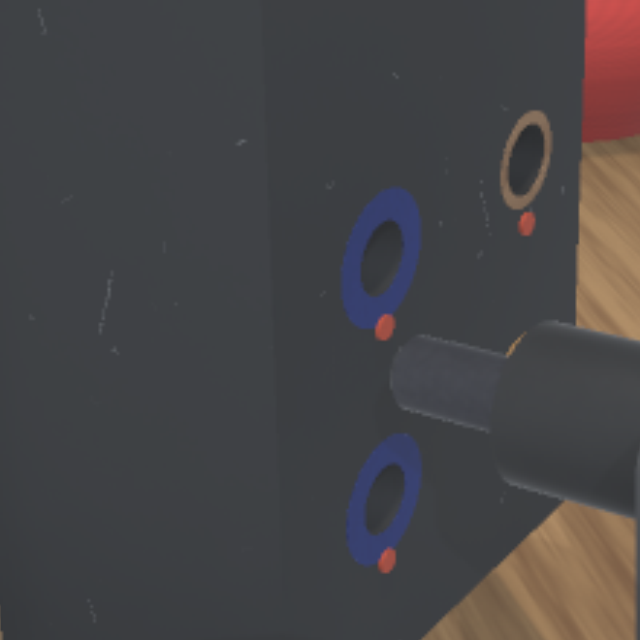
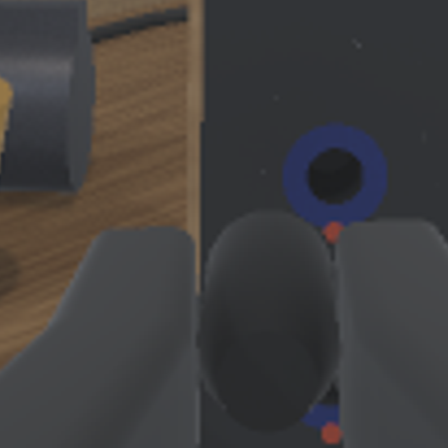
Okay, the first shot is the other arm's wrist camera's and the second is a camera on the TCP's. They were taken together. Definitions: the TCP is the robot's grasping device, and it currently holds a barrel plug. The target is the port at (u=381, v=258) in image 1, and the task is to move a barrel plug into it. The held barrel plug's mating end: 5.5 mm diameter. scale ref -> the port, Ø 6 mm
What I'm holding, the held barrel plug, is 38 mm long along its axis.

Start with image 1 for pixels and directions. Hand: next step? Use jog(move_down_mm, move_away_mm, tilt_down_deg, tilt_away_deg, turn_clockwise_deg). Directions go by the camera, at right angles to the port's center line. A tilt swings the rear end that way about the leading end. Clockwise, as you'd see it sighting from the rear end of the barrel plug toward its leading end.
jog(-7.4, 3.5, 2, 4, 0)
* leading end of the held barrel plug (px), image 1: [405, 369]
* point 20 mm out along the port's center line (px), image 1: [620, 324]
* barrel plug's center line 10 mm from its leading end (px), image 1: [523, 400]
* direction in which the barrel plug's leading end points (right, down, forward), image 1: [-0.82, -0.18, 0.55]
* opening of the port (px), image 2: [335, 176]
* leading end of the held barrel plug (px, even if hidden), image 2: [270, 240]
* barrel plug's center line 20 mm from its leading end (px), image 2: [269, 305]
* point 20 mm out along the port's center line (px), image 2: [352, 245]
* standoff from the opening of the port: 6.4 mm
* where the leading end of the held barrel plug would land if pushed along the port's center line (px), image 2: [268, 218]
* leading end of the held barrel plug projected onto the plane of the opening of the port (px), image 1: [331, 347]
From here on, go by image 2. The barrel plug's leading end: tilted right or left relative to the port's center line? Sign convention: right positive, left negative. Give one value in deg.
2
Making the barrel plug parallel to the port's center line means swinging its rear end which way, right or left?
right
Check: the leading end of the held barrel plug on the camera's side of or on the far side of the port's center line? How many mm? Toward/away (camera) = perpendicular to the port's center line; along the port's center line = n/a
3.1 mm to the far side
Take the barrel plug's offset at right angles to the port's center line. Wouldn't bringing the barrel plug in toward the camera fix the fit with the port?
Yes
